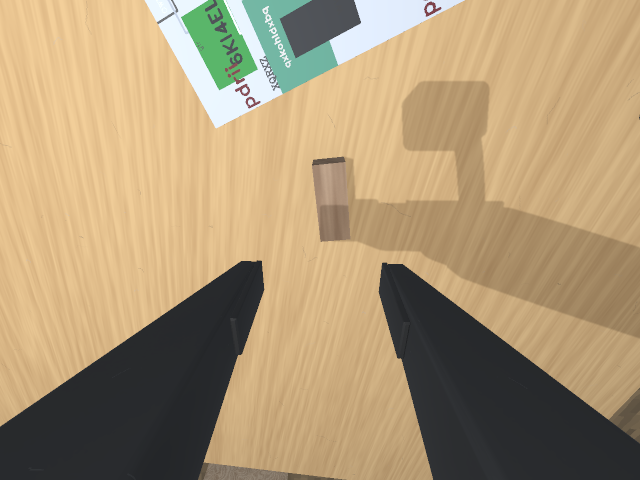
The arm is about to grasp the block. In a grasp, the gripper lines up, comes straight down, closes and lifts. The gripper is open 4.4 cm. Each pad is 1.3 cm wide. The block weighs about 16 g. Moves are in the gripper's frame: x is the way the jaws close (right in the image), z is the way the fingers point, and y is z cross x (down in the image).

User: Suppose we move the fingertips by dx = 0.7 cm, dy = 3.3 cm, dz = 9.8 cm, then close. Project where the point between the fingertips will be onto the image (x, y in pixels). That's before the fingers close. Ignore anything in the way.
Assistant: (332, 242)

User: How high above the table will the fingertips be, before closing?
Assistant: 1.7 cm

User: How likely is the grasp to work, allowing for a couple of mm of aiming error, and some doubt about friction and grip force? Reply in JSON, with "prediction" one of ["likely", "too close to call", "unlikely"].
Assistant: {"prediction": "too close to call"}
